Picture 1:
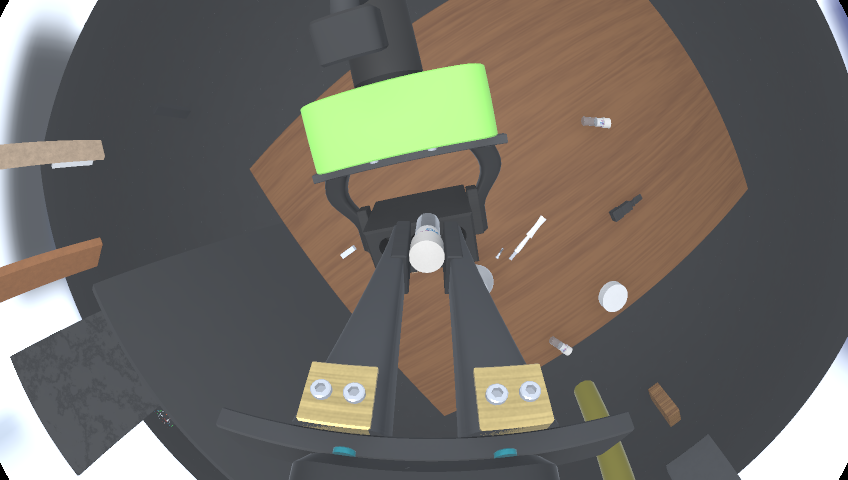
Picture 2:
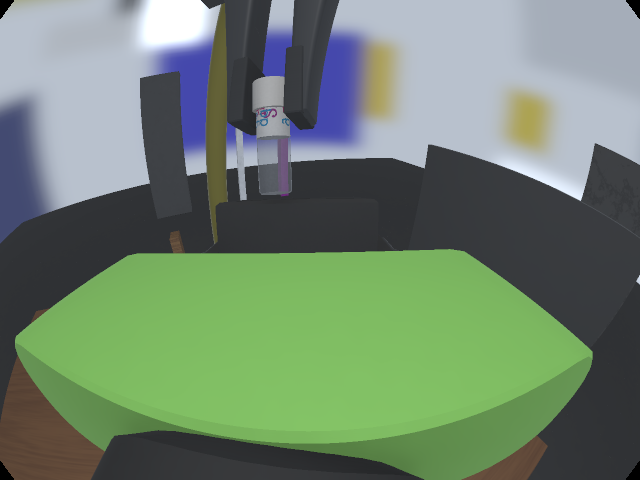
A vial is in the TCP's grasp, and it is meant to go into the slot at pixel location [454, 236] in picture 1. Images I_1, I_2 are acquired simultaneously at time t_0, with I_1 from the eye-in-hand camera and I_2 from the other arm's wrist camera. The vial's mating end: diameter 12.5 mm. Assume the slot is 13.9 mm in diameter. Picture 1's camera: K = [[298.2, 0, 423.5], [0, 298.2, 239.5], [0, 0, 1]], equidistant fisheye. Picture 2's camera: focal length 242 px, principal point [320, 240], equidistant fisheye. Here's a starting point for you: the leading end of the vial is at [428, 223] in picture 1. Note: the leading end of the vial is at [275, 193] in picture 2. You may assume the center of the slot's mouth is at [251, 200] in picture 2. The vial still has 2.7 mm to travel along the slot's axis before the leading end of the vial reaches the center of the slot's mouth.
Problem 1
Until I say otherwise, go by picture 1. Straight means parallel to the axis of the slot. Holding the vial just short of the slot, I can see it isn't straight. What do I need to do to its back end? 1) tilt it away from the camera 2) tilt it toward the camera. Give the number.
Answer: 1

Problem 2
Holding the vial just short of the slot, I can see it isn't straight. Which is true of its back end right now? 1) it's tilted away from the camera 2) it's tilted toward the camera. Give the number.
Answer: 2

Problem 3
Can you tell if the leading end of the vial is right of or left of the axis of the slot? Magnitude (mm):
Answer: left, 14.3 mm

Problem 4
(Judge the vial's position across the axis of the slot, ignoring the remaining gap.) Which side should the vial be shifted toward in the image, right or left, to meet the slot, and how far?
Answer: Right, 14.3 mm

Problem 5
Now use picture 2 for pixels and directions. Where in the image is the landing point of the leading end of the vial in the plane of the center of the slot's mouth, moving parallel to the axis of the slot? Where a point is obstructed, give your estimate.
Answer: [276, 200]

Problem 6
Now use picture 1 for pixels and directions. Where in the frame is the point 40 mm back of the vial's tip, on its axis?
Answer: [426, 253]

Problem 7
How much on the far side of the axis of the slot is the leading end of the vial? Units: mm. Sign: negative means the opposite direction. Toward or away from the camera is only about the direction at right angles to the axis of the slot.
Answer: -10.9

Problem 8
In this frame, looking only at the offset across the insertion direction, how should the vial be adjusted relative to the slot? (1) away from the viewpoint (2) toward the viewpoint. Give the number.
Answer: 1

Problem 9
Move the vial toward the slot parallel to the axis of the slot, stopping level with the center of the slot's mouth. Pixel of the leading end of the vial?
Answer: [428, 220]

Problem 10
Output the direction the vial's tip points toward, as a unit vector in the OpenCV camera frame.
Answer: [0.03, -0.38, 0.92]

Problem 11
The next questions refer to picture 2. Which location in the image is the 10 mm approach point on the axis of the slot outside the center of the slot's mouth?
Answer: [251, 177]

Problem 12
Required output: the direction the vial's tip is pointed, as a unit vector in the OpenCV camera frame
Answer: [0.03, 0.95, 0.31]

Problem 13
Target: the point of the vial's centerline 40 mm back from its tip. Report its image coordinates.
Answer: [272, 90]
